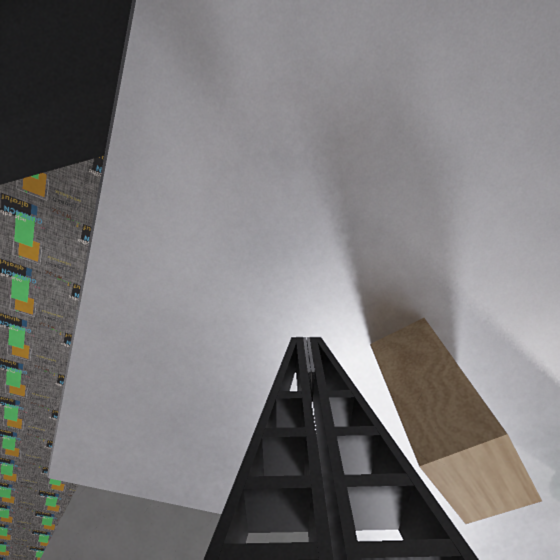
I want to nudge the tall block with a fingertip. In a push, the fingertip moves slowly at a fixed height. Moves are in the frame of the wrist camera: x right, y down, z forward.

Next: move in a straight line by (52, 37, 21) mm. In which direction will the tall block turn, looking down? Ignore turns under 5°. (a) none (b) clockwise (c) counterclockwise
a
